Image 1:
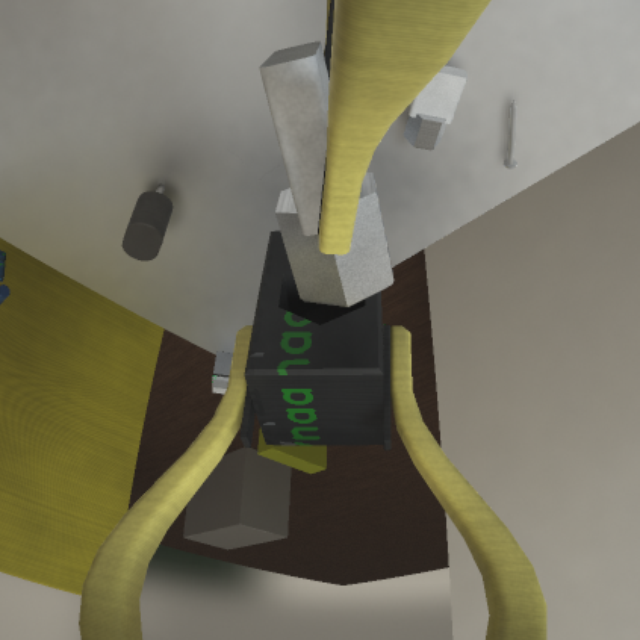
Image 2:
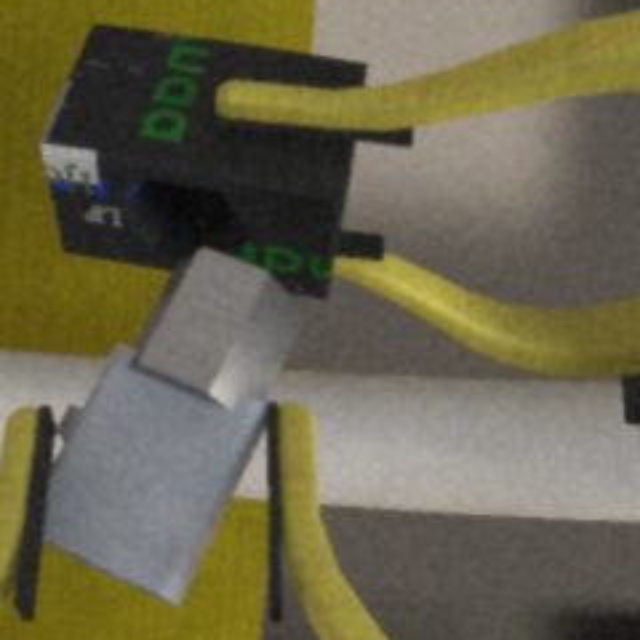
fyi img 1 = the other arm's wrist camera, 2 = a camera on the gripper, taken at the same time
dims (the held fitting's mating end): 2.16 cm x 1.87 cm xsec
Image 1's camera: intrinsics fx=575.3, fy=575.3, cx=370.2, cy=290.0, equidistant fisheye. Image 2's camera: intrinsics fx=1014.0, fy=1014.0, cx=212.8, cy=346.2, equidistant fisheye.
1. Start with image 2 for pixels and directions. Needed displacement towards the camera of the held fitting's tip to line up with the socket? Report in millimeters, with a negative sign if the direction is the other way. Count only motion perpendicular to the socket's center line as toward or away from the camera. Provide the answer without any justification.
-8.8
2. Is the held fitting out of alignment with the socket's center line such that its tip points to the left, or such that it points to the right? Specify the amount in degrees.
11.3 deg right
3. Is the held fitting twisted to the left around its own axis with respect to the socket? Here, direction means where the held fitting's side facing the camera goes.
yes
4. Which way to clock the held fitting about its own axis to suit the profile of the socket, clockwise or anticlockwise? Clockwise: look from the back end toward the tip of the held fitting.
clockwise
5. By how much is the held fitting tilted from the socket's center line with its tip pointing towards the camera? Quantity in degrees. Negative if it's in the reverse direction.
12.1
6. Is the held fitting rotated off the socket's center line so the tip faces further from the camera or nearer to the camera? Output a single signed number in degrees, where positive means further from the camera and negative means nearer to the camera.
-12.1
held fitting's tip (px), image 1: [347, 280]
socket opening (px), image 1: [322, 288]
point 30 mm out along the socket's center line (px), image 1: [312, 183]
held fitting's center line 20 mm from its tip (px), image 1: [325, 190]
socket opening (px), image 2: [184, 224]
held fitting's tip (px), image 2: [241, 286]
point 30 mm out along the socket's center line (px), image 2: [137, 381]
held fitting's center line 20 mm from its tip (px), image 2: [182, 402]
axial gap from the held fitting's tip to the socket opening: 14.5 mm
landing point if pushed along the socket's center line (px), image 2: [260, 211]
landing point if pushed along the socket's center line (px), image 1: [350, 327]
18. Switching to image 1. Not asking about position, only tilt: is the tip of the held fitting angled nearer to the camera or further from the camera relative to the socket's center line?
nearer
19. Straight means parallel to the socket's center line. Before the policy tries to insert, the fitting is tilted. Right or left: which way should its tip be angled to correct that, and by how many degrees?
Left, 8.4 degrees
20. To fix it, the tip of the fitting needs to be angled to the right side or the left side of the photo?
It needs to be angled to the left side.
